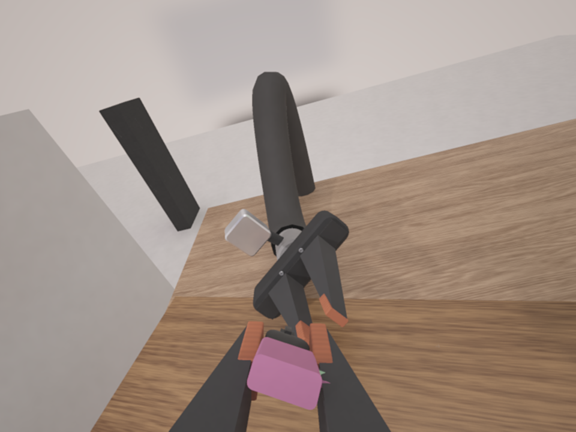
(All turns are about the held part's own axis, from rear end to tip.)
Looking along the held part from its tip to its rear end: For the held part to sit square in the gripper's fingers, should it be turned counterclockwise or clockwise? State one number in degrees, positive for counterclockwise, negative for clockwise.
-15
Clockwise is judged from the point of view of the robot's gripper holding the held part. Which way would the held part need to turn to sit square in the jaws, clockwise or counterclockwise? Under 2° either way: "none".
Counterclockwise
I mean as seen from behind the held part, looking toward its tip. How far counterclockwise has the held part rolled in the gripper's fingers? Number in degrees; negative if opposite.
-15
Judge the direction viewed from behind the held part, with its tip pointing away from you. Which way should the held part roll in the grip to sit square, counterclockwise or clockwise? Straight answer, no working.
Counterclockwise
